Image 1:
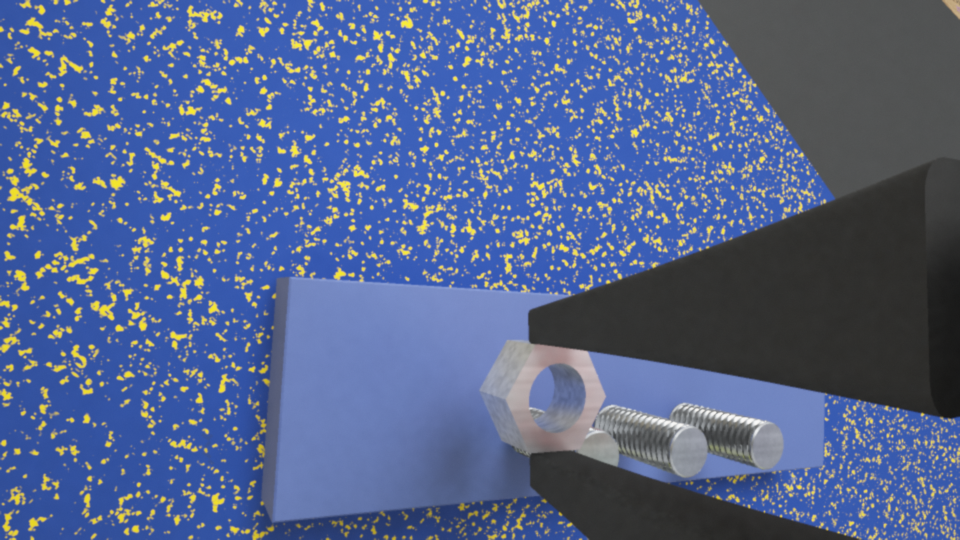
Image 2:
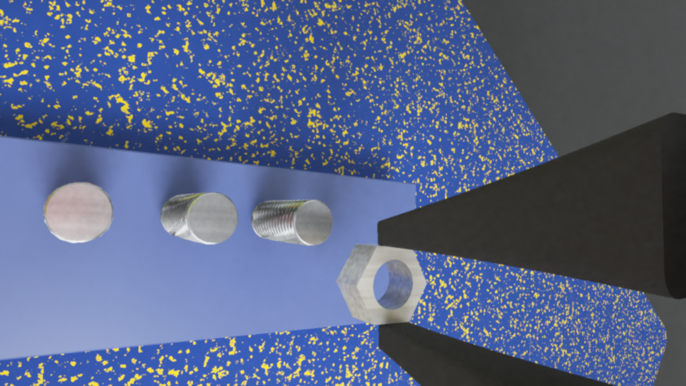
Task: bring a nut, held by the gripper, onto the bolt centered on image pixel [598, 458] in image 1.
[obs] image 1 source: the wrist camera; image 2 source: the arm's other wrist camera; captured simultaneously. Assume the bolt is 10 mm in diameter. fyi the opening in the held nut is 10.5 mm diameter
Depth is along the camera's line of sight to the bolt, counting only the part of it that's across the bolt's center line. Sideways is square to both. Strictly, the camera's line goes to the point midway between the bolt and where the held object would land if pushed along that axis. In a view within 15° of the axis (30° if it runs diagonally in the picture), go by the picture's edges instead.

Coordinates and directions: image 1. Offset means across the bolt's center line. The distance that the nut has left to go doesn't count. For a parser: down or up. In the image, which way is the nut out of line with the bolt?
up
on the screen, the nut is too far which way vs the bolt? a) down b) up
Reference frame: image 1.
b
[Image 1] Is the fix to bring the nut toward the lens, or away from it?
Away from the lens, 18.2 mm.
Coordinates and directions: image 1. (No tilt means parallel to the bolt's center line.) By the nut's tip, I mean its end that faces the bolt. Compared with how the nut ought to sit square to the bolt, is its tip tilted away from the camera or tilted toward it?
Toward it
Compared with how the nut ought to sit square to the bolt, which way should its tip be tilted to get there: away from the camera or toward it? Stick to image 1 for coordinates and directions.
Away from the camera
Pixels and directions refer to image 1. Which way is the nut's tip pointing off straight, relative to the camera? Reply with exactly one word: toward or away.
toward
